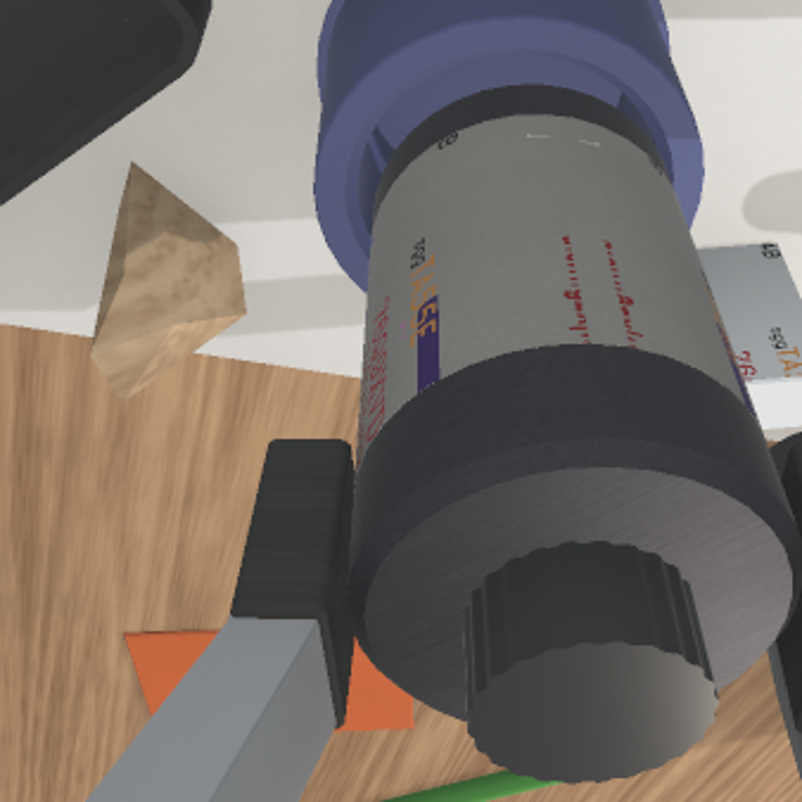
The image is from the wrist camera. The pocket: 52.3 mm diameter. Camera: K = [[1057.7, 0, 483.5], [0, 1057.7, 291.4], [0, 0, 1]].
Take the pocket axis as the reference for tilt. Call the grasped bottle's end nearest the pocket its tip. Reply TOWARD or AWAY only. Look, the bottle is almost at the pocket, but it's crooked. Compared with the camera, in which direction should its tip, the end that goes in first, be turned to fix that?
TOWARD
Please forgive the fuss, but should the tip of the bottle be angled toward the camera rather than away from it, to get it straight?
Yes
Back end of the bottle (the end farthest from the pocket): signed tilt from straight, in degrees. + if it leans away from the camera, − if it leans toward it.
-4°
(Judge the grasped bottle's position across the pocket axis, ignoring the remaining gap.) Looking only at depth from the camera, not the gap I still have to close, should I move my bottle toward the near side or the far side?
Toward the near side.
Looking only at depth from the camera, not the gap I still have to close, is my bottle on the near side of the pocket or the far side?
It's on the far side.
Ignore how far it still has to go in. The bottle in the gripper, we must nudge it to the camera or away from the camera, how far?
To the camera, 2 mm.
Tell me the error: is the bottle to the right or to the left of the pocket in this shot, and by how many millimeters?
To the right, 2 millimeters
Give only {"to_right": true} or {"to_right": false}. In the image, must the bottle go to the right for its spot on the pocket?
{"to_right": false}
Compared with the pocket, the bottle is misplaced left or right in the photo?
Right
